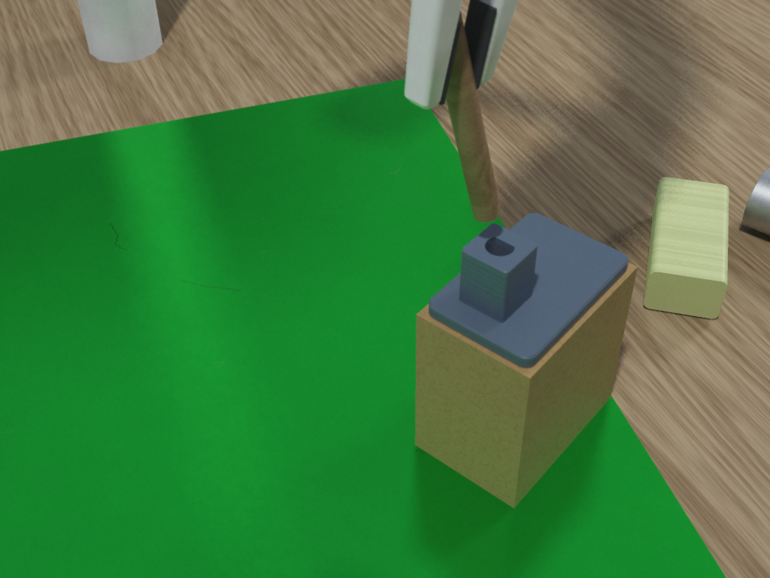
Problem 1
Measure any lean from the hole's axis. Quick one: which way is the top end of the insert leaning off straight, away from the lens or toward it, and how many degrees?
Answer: Toward the lens, 8°
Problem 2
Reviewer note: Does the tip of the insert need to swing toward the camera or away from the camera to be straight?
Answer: The tip needs to swing 8° toward the camera.
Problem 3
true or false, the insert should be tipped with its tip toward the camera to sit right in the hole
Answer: true
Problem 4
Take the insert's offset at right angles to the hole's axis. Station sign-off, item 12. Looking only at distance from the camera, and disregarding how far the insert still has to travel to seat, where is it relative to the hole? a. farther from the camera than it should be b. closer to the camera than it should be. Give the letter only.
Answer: a
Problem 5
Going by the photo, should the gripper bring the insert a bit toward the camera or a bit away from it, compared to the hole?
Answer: A bit toward the camera, 3 mm.
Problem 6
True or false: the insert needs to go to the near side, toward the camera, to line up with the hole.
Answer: True
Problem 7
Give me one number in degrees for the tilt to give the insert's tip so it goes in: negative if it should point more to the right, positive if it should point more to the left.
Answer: +11°
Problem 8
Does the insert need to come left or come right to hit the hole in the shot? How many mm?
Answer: Right, 4 mm
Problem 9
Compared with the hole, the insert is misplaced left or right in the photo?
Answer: Left
